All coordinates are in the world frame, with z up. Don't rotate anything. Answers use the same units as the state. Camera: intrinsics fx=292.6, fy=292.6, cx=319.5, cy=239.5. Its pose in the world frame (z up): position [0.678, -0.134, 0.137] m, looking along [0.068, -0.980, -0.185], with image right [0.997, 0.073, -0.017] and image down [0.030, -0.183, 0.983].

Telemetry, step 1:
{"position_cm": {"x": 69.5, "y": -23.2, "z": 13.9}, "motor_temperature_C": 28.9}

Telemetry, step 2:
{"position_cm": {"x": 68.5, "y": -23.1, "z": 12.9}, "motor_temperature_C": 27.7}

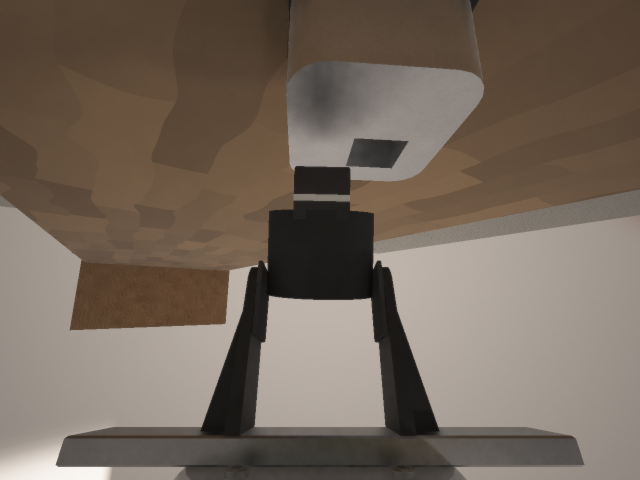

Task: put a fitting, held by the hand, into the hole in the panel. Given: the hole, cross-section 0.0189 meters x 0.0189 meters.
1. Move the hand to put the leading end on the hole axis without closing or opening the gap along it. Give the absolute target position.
{"x": 70.5, "y": -23.7, "z": 13.0}
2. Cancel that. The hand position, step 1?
{"x": 69.5, "y": -23.2, "z": 13.9}
